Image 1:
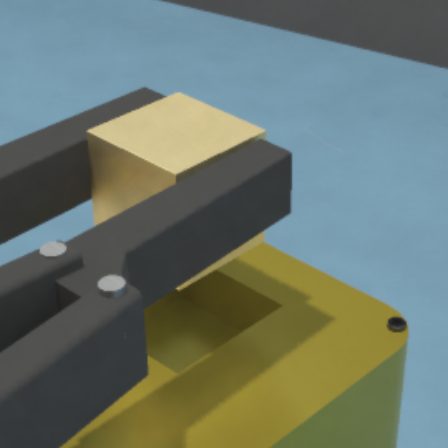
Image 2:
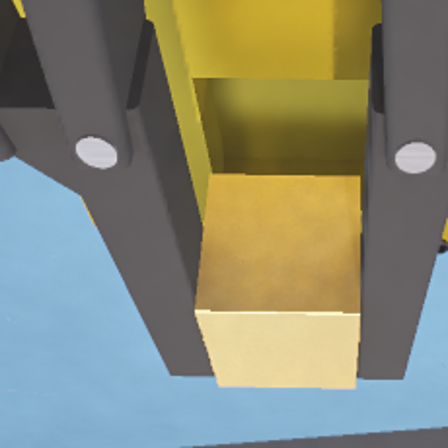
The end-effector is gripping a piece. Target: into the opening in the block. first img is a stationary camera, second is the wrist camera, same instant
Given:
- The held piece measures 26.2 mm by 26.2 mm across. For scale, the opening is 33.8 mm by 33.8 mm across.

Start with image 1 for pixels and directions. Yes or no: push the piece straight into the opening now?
Yes. It's lined up and straight, so push it straight in.
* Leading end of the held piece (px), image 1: (180, 242)
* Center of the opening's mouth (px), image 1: (179, 307)
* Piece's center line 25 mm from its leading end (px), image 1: (177, 143)
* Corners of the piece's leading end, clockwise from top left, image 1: (95, 243), (181, 200), (264, 241), (179, 290)
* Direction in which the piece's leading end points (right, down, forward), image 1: [-0.05, 0.83, 0.55]
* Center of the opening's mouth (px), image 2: (292, 150)
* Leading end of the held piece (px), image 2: (289, 224)
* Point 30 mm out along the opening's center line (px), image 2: (286, 277)
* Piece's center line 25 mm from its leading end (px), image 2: (283, 338)
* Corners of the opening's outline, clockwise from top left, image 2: (191, 77), (383, 80), (373, 210), (219, 207)
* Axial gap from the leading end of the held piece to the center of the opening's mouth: 17.2 mm
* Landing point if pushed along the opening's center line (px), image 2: (292, 155)
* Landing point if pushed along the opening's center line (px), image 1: (182, 305)
